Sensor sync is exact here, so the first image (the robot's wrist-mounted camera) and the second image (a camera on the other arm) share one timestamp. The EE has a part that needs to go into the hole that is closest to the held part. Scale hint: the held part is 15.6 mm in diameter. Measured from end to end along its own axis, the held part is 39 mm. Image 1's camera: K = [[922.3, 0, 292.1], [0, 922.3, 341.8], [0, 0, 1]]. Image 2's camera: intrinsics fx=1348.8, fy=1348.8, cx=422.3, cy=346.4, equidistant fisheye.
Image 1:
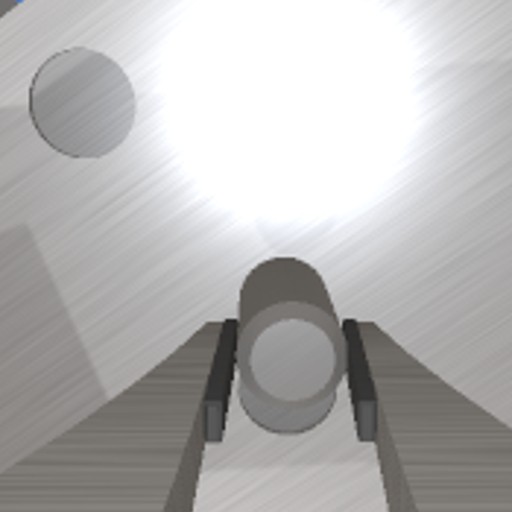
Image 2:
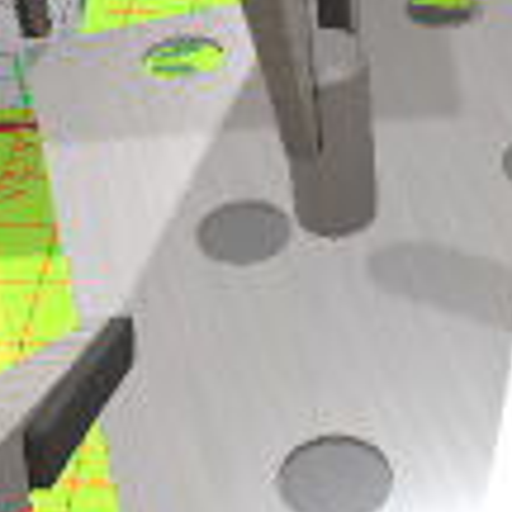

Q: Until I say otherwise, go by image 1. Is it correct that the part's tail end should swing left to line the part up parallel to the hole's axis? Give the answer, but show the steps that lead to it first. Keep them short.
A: Leading end at (283, 298)
30 mm back along its center line: (290, 342)
If it were straight, that would be at (282, 340)
The difference has a component of 8.1 px right
At about 6.84 px/mm, that's 8.1 / 6.84 = 1.2 mm
Its tail end leans asin(1.2 / 30) = 2° that way, so its leading end points left
Final answer: Yes
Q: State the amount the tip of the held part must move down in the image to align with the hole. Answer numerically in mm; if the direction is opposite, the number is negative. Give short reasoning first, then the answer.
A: Leading end at (283, 298), hole at (287, 388)
Gap along the axis ≈ 7.6 mm
Pushed straight in, it lands at (283, 289)
Its miss has a component of 98.7 px up in the image
Scale that way ≈ 5.14 px/mm
Offset = 98.7 / 5.14 = 19.2 mm
Final answer: 19.2
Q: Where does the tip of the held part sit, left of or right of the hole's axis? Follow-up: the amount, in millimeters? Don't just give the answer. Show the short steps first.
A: Leading end at (283, 298), hole at (287, 388)
Gap along the axis ≈ 7.6 mm
Pushed straight in, it lands at (283, 289)
Its miss has a component of 3.8 px left
Scale that way ≈ 5.31 px/mm
Offset = 3.8 / 5.31 = 0.7 mm
Final answer: Left, 0.7 mm
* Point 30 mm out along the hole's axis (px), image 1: (287, 444)
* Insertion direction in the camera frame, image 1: [0.00, -0.25, 0.97]
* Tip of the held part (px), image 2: (336, 216)
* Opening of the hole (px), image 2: (244, 231)
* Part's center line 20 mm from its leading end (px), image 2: (329, 134)
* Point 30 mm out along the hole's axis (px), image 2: (229, 107)
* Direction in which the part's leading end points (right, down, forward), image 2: [0.02, 0.66, 0.75]
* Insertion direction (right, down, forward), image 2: [0.00, 0.69, 0.73]
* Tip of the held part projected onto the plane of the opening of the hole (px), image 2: (338, 246)
